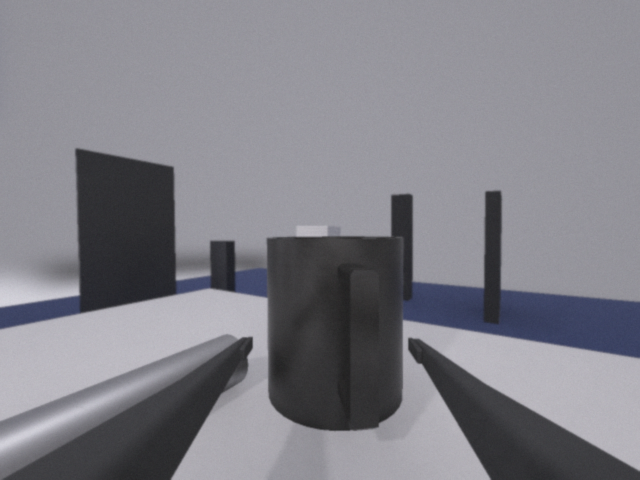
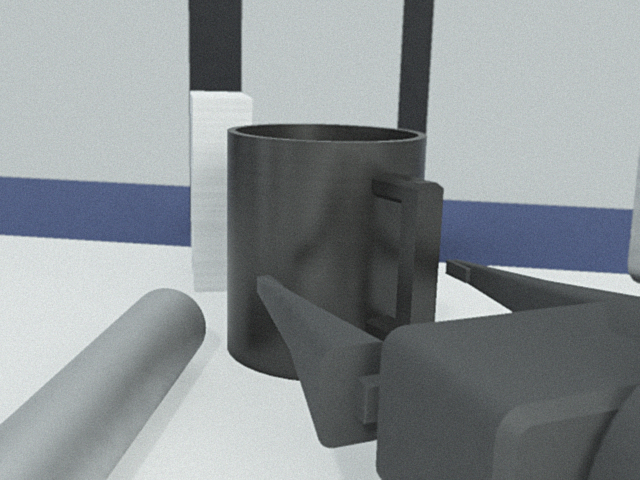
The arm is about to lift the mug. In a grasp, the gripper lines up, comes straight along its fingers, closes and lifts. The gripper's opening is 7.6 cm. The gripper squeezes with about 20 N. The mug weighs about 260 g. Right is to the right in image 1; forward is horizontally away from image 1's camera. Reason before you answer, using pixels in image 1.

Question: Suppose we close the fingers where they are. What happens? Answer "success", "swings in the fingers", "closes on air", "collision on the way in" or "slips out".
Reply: Open fingertips: [253, 342] and [407, 343]
Their height above the table: 4.6 cm
Way in: clear.
The fingers overlap it by 2.5 cm from their tips.
Width at the pads: 0.6 cm
Once gripped, the pads press on it head-on.
Weight: about 260 g
Center of mass: [336, 326]
The pads can hold that.
Answer: success
